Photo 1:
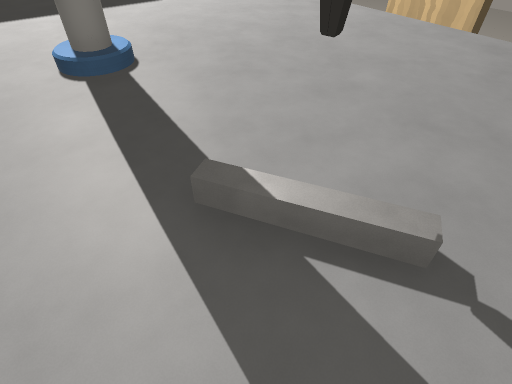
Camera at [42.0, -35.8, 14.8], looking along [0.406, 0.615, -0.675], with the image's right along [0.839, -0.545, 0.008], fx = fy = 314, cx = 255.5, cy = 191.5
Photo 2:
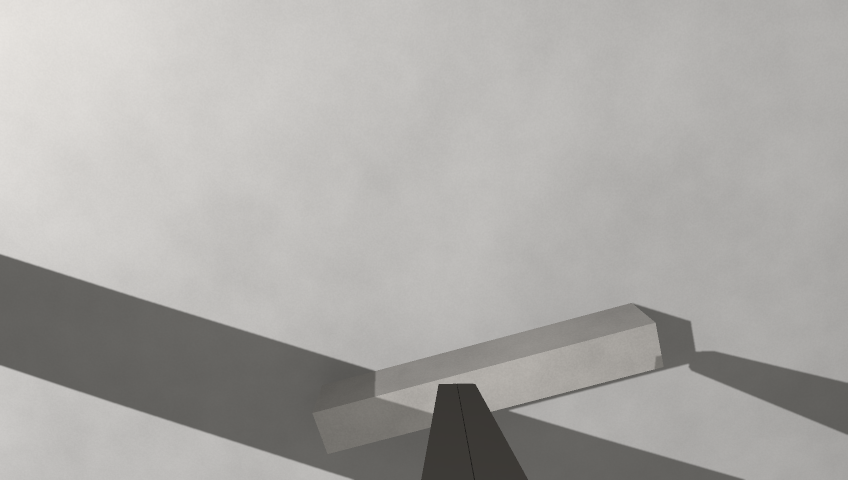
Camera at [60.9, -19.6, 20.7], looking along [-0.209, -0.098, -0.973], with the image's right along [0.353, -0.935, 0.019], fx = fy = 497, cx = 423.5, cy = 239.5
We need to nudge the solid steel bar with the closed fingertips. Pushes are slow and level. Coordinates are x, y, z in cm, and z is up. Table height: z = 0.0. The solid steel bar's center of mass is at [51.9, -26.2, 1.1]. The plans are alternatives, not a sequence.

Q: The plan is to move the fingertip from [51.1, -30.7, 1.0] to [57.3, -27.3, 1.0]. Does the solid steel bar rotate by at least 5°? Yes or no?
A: Yes

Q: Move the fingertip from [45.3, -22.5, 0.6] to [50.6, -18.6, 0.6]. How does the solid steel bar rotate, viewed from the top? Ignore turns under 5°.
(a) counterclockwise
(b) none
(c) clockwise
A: c

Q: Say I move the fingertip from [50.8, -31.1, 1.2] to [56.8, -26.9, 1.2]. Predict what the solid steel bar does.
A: It slides, and turns counterclockwise by about 35° (seen from above).

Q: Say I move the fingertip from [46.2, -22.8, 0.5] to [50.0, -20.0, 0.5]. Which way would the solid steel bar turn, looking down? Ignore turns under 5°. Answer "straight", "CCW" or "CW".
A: CW

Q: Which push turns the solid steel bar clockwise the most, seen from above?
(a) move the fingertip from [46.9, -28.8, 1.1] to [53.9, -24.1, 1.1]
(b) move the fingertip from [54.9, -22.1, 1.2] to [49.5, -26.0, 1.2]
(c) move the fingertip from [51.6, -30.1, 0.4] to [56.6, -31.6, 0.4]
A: (a)

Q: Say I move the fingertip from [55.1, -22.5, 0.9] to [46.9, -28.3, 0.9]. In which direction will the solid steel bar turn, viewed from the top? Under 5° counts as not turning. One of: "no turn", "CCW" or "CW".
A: CCW

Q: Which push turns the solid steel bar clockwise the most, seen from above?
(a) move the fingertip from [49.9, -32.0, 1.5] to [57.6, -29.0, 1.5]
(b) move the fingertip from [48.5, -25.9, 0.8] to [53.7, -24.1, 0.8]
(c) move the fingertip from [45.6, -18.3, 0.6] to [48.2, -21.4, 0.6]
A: (b)

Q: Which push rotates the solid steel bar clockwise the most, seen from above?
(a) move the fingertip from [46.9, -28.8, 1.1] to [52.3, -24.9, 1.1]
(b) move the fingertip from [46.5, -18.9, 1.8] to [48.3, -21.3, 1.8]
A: (a)
